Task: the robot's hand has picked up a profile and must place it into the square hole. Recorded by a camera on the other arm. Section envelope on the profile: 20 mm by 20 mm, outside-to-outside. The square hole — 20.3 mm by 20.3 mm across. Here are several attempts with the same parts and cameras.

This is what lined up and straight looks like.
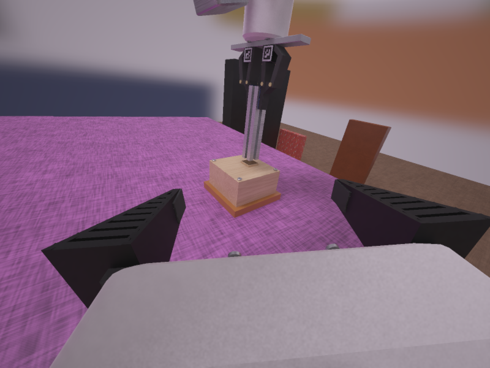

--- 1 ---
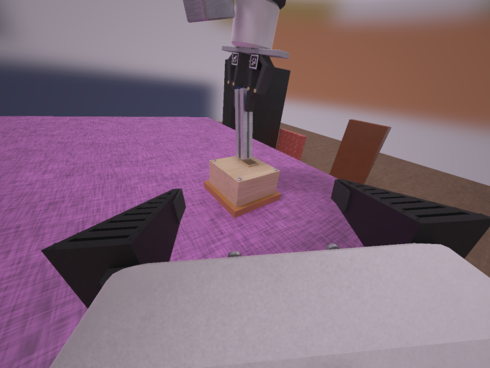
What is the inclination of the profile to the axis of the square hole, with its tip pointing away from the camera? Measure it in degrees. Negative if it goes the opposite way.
-8
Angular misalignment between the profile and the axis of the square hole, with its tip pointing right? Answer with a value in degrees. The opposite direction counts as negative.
6
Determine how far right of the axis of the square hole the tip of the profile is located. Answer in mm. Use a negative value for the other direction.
-11
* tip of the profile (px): [244, 157]
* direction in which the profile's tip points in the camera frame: [0.00, 0.94, 0.34]

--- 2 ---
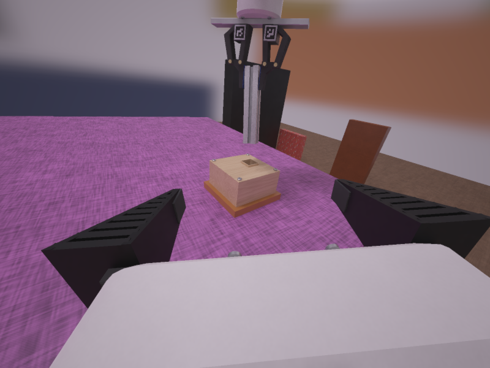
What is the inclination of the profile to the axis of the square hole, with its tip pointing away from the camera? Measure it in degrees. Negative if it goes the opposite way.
-11
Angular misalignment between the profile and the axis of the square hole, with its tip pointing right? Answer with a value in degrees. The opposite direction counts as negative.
5
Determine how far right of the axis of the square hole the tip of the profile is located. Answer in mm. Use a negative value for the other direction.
-2
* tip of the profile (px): [250, 143]
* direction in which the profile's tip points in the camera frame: [-0.03, 0.96, 0.29]

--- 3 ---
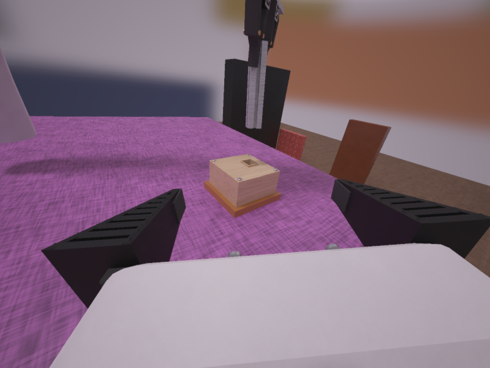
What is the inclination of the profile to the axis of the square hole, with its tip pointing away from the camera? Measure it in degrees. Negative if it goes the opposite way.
-5
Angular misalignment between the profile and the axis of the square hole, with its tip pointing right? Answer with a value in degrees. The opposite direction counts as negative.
4
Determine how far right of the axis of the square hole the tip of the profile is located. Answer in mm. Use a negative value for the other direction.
-1
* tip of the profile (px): [253, 127]
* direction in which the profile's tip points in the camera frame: [-0.05, 0.92, 0.39]

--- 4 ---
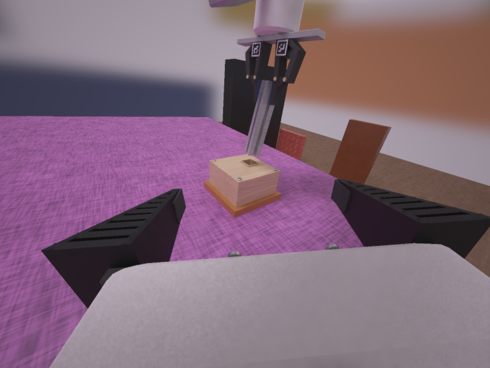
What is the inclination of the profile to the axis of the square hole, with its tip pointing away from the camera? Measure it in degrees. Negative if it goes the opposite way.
-4
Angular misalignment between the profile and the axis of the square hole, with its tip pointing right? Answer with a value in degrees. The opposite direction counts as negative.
-8
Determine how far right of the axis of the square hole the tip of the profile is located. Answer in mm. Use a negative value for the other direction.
1
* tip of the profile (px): [251, 153]
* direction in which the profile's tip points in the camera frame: [-0.24, 0.88, 0.41]

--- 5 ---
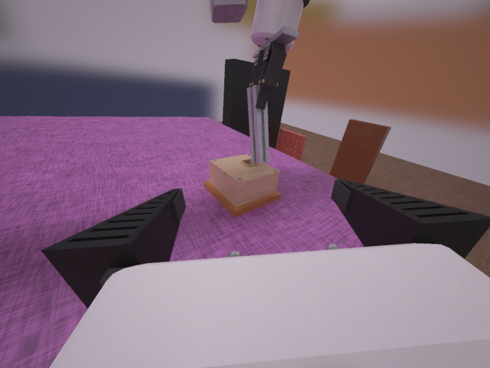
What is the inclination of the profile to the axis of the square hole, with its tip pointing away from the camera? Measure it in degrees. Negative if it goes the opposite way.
-12
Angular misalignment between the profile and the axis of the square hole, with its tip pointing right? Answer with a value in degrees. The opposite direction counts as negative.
11
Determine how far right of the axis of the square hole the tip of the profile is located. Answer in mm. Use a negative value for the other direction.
17
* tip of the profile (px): [260, 161]
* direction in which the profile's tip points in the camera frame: [0.07, 0.97, 0.25]

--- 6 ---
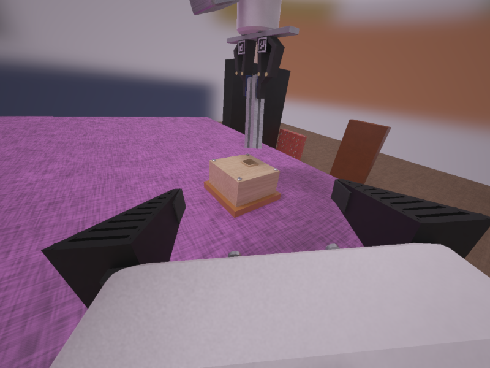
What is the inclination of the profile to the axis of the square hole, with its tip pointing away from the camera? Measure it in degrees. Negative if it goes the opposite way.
-18
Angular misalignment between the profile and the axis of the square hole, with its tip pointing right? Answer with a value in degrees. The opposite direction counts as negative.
5
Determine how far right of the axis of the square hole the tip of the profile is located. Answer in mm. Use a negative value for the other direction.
2
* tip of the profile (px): [252, 148]
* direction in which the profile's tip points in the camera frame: [-0.04, 0.98, 0.17]

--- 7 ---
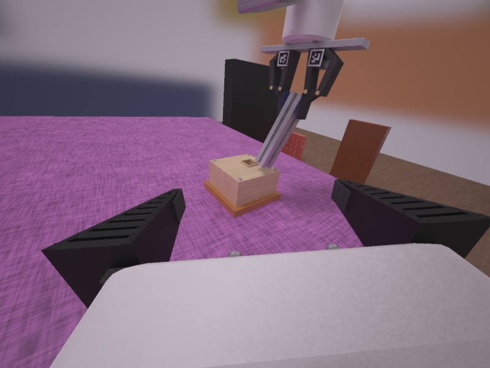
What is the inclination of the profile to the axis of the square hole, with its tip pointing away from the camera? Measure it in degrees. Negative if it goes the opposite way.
1
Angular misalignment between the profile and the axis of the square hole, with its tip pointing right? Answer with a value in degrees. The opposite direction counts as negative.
-19
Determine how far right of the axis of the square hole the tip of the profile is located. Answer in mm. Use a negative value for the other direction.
21
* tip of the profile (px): [262, 164]
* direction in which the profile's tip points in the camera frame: [-0.42, 0.78, 0.47]
